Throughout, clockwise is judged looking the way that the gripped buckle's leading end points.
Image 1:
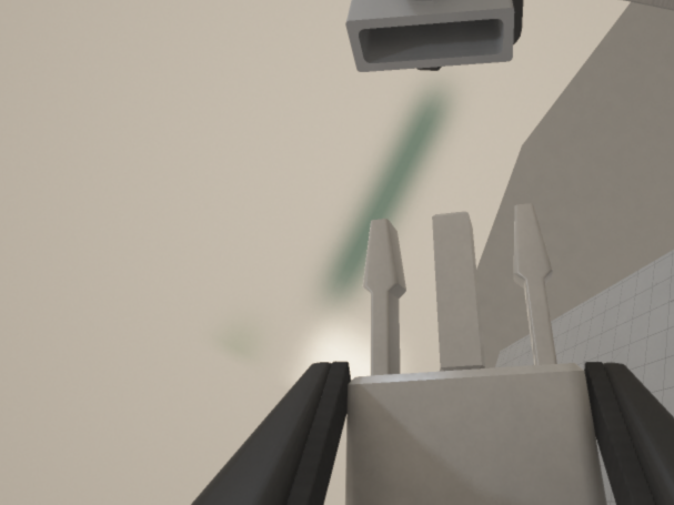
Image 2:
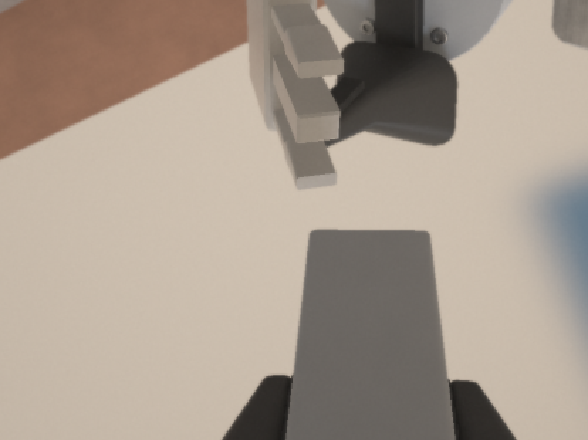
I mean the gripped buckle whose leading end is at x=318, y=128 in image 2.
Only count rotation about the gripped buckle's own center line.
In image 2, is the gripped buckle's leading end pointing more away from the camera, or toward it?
toward
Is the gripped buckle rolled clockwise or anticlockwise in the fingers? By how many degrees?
anticlockwise, 6 deg
